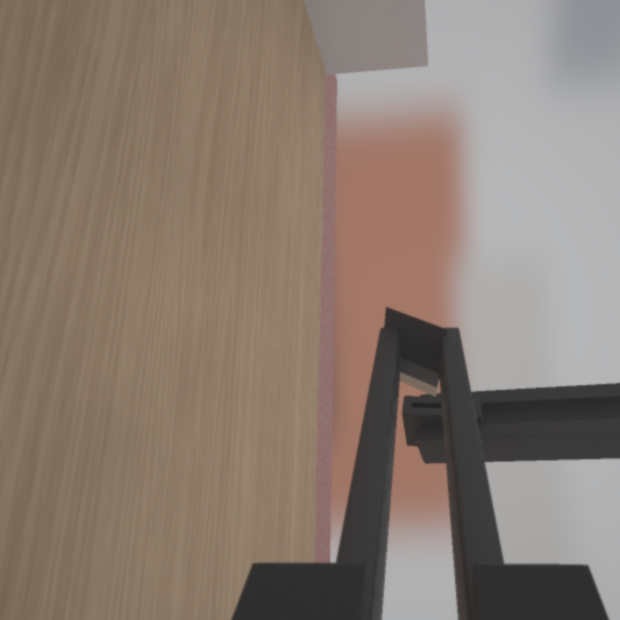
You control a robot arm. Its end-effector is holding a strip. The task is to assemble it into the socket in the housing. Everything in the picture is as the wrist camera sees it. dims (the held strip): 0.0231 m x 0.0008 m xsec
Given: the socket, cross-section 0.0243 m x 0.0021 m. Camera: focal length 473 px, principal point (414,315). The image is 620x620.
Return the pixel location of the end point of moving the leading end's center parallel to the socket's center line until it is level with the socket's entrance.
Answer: (411,416)

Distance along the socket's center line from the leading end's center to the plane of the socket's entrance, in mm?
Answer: 21.0 mm

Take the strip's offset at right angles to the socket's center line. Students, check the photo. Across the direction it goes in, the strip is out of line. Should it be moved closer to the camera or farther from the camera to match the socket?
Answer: Farther

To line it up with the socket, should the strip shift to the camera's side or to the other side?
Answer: the other side

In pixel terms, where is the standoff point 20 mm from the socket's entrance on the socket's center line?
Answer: (440,373)

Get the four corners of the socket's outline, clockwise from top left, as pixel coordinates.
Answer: (411,402), (472,404), (472,408), (411,406)

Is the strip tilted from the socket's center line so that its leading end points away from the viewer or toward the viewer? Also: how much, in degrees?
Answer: toward, 13.4°

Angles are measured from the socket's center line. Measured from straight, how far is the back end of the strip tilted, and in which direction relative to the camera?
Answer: 13.4°, away from the camera

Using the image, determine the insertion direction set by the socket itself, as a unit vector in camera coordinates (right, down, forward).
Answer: [0.07, 0.71, 0.70]

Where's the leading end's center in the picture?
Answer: (407,383)

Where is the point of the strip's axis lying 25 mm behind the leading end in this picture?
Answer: (414,325)

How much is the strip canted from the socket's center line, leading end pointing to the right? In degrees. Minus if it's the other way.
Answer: -11.0

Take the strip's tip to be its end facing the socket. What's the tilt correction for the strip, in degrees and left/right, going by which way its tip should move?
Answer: 11.0° right

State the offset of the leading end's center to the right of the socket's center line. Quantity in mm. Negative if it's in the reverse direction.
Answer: -12.3

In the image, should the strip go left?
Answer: No

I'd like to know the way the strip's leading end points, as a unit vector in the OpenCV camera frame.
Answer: [-0.11, 0.86, 0.50]

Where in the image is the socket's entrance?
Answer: (442,405)

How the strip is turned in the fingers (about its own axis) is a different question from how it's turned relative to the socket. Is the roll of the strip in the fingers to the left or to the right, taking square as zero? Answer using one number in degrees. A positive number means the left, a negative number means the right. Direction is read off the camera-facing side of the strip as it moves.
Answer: 27.8

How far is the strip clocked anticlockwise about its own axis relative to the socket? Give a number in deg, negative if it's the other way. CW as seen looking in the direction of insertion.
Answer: -23.8

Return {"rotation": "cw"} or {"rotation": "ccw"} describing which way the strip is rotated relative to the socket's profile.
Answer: {"rotation": "cw"}

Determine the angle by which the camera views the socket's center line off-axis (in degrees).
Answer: 34.9°

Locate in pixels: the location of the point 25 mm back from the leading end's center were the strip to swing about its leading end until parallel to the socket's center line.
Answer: (401,336)

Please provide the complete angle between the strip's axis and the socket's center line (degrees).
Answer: 17.2°
